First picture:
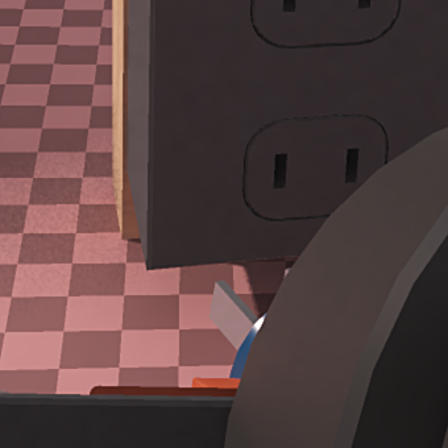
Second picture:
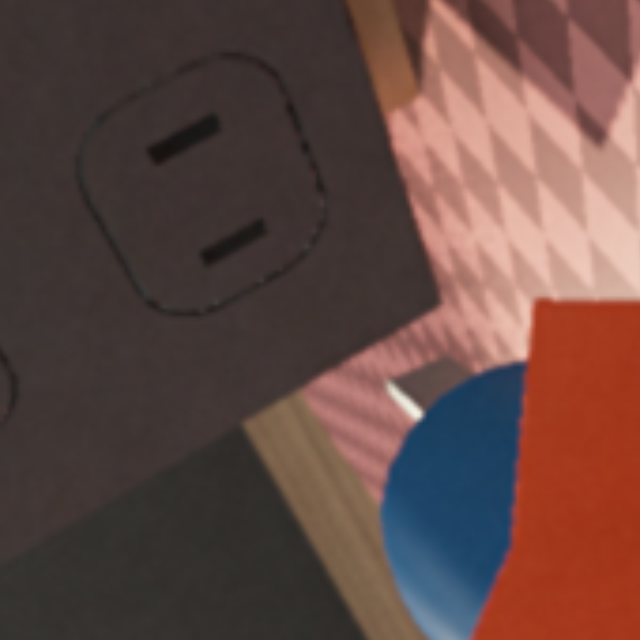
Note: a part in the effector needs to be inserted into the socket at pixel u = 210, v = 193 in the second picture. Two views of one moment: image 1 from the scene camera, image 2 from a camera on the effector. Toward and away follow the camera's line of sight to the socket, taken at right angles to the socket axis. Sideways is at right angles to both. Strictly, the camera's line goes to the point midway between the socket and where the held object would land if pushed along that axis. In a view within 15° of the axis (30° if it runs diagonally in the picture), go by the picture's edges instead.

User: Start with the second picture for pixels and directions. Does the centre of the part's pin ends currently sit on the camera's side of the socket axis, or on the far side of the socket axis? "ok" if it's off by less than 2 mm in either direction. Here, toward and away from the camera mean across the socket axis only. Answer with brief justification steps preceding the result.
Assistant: The second picture: leading end at (435, 431), socket at (210, 193)
The first picture: leading end at (250, 290), socket at (316, 168)
Let g be the gap along the axis, d the offset away from the second picture's camera, and s the offset to the right in the second picture
s ≈ 2.2 mm
In the second picture it looks 28.6 mm out along the axis: 0.64 g + 0.77 d - 0.01 s = 28.6
In the first picture it looks -16.7 mm across the axis (right is positive): -0.98 d - 0.18 s = -16.7
Solving: g = 24.7 mm, d = 16.6 mm
Answer: far side
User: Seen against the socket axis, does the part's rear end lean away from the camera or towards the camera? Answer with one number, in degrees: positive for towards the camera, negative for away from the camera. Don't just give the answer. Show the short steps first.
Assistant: If it were straight, the part would be seen about 51° from end-on
It's seen about 33° from end-on
Its rear end leans 51 - 33 = 18° towards the camera, so its leading end points away from the camera
Answer: 18
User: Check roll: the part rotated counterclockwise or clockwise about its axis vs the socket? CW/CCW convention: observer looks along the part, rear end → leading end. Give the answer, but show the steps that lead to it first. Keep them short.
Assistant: Across its leading end, its midline runs from (405, 445) to (465, 418)
Matched to the socket, that would run from (406, 449) to (463, 414)
So it's rolled about 9° clockwise
Answer: clockwise
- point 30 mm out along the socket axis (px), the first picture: (358, 270)
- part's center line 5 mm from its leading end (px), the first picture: (266, 308)
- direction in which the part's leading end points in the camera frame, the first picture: [-0.56, -0.36, 0.75]
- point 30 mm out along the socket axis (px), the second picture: (366, 386)
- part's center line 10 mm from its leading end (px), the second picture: (480, 474)
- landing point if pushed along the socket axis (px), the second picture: (312, 282)
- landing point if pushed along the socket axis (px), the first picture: (225, 203)
